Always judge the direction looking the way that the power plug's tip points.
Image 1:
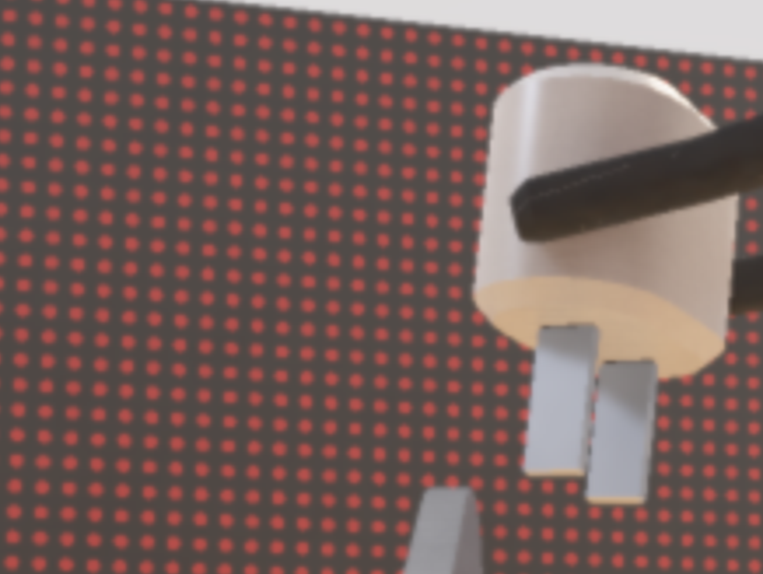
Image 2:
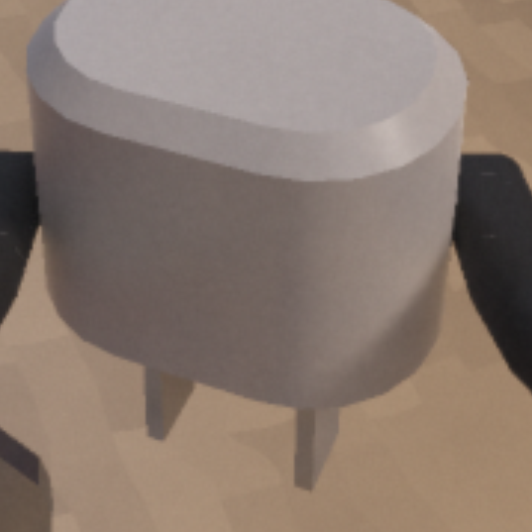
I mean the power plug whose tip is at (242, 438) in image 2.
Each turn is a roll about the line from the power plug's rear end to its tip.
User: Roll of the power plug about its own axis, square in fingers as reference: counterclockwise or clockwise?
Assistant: Clockwise
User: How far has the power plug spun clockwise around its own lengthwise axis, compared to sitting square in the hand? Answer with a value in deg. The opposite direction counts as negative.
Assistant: 22
